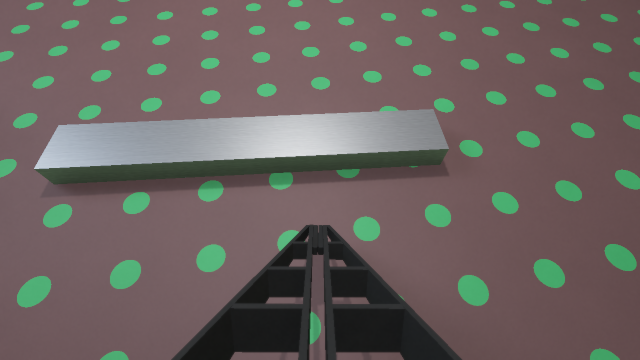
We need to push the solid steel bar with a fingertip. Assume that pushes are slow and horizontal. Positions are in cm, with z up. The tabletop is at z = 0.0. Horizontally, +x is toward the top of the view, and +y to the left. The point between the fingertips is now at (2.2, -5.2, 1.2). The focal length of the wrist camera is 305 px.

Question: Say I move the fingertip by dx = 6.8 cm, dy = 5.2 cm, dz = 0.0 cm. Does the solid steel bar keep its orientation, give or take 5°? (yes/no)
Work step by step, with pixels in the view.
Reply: The push goes from (318, 228) to (241, 135).
In the view, it goes mostly up.
The center of mass is at (251, 145). Projected to the push's height, it's at (250, 141).
The push's line passes through the center of mass.
Pushing up, through the center of mass, slides it with almost no turn.
Answer: yes

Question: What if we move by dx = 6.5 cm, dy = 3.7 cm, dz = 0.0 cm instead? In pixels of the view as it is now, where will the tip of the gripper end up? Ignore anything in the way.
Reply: (263, 138)

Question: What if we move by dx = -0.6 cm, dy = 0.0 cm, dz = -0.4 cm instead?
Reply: (318, 242)
